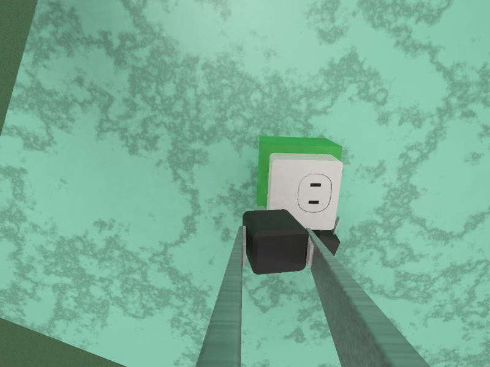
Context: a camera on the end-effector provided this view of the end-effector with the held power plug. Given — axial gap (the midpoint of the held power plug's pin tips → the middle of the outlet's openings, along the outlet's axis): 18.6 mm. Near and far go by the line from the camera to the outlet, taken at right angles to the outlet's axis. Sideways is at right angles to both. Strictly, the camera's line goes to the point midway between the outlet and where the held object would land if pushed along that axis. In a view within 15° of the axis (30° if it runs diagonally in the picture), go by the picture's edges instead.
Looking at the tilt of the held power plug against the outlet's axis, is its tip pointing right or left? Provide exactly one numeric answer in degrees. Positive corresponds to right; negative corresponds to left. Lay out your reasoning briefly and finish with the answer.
Tip at (258, 216)
30 mm back along its center line: (271, 237)
If it were straight, that would be at (260, 240)
The difference has a component of 11.1 px right
At about 1.88 px/mm, that's 11.1 / 1.88 = 5.9 mm
Its rear end leans asin(5.9 / 30) = 11° that way, so its tip points left
Answer: -11
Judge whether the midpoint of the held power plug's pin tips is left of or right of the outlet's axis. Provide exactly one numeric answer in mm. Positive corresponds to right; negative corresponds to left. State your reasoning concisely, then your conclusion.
Tip at (258, 216), outlet at (314, 193)
Gap along the axis ≈ 18.6 mm
Pushed straight in, it lands at (257, 205)
Its miss has a component of 58.1 px left
Scale that way ≈ 1.45 px/mm
Offset = 58.1 / 1.45 = 40.1 mm
Answer: -40.1
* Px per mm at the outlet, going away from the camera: 1.3
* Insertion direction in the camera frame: [0.00, -0.31, 0.95]
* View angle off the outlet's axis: 24 deg
